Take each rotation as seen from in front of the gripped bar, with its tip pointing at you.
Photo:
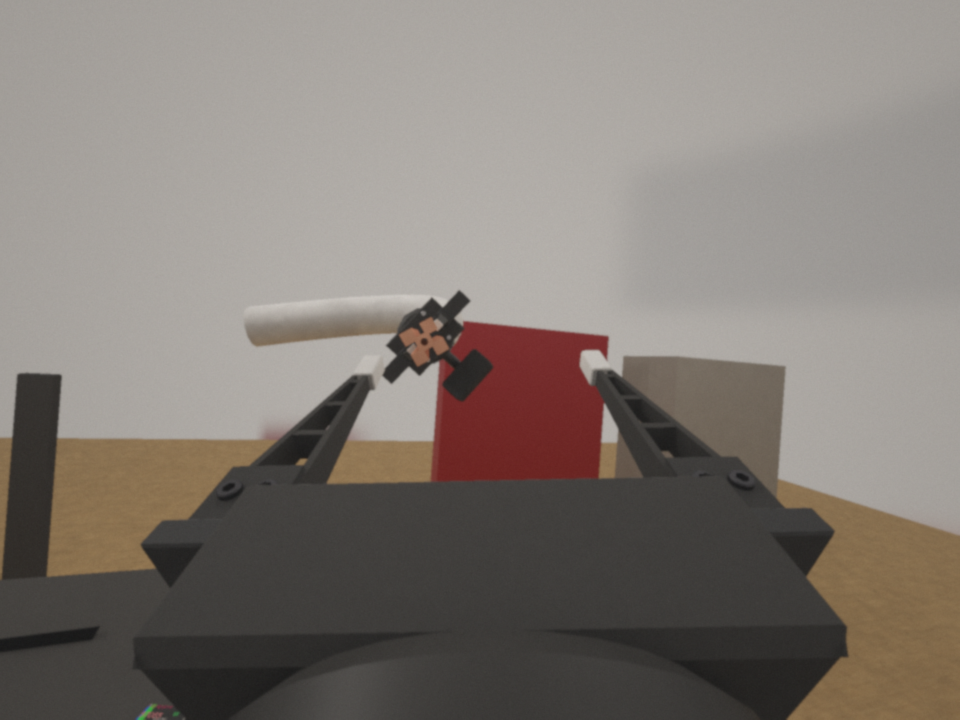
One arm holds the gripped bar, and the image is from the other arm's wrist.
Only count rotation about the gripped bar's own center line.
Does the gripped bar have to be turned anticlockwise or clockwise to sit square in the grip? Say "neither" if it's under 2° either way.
anticlockwise
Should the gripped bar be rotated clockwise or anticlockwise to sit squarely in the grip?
anticlockwise
